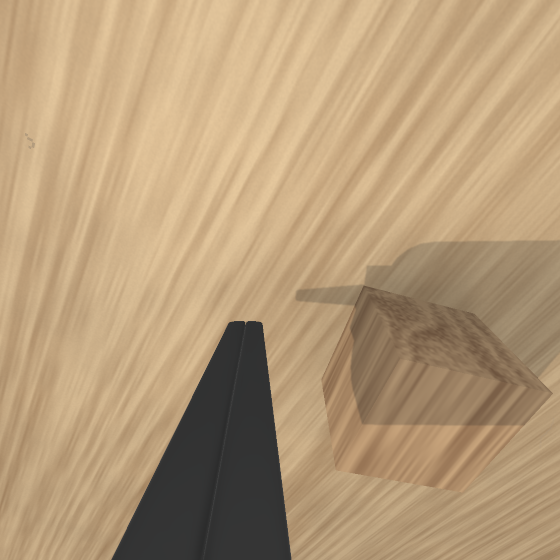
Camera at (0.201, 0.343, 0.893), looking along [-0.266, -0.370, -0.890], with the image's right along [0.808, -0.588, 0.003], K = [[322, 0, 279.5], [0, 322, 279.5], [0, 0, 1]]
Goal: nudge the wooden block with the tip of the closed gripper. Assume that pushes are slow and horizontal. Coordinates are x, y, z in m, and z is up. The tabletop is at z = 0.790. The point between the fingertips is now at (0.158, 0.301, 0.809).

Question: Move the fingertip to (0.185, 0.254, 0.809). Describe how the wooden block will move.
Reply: It slides along with almost no turn.

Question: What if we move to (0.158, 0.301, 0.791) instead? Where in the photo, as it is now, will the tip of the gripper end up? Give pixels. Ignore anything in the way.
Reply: (250, 296)

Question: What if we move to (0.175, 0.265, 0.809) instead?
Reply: (351, 372)

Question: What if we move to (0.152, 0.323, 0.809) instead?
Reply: (185, 286)

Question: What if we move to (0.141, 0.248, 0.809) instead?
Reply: (298, 437)

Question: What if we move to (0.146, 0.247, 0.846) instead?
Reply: (321, 549)
